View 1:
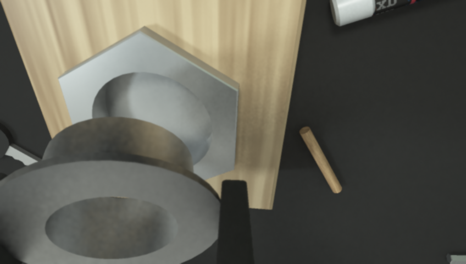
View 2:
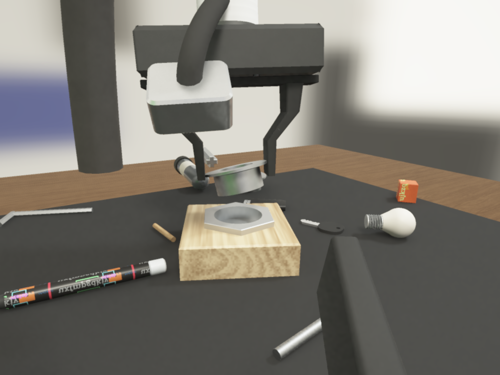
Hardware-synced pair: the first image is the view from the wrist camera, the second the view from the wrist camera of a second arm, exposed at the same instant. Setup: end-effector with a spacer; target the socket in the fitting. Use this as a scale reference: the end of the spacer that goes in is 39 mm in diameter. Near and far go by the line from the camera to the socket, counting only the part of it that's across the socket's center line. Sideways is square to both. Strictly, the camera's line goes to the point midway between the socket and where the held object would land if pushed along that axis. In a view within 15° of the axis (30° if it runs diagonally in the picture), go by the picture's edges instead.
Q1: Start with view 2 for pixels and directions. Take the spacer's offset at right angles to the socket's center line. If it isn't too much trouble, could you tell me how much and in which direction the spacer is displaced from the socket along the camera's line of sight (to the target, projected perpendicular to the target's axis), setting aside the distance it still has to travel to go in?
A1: 1 mm toward the camera
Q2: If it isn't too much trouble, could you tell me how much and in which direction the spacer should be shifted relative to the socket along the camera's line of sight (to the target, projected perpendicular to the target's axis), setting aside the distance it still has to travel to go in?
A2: 1 mm away from the camera
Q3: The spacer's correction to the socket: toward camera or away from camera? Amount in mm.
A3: Away from camera, 1 mm.
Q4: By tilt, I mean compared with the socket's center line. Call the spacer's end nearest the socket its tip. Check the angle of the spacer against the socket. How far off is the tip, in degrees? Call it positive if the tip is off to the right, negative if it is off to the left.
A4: +13°
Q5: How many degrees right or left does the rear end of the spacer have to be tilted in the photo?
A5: 13° right.
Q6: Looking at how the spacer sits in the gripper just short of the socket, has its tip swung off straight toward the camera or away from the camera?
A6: Its tip has swung 9° toward the camera.
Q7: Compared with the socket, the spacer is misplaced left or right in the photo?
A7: Right
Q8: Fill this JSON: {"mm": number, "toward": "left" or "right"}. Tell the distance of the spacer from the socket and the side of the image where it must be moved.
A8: {"mm": 2, "toward": "left"}
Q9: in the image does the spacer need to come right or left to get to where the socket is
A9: left
